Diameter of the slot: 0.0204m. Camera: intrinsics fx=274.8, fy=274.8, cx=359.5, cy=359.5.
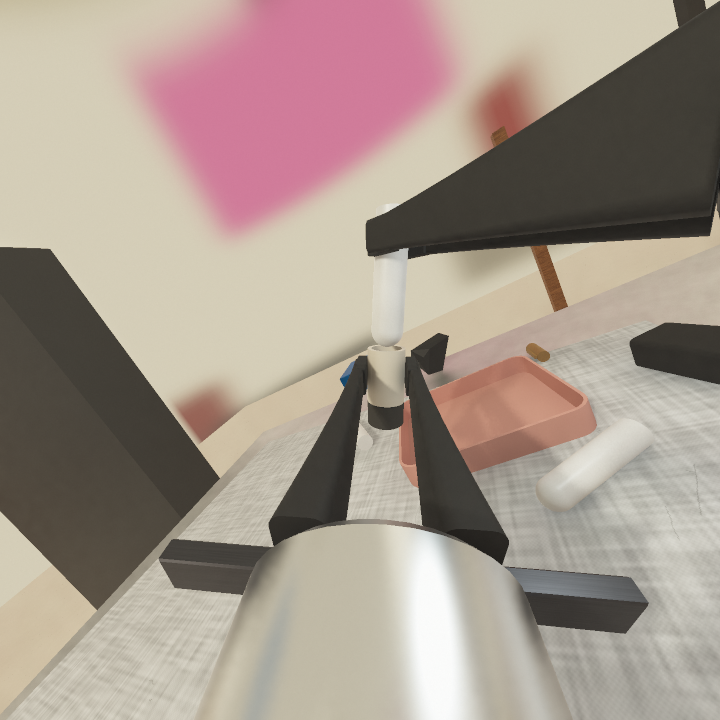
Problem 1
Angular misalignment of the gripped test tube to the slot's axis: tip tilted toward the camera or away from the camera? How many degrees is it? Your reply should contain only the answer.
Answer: toward, 2.0°

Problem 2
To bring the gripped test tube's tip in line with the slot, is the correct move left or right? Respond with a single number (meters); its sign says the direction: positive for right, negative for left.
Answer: 0.000

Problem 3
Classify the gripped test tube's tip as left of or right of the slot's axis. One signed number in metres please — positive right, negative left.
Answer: 0.000

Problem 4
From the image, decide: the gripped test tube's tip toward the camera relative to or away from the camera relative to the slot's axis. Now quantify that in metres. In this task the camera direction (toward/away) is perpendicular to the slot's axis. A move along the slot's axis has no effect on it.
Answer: Can't tell exactly from this view: probably between 0.014 m toward and 0.001 m away. A closer look or another angle would help.
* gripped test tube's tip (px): (386,346)
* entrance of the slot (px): (386,348)
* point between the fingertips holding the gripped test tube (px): (387,241)
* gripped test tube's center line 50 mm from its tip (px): (390,263)
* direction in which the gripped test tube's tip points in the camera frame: [-0.03, 0.98, 0.21]
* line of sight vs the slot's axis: 78.7°
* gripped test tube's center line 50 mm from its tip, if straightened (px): (387,263)
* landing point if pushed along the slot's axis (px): (386,350)
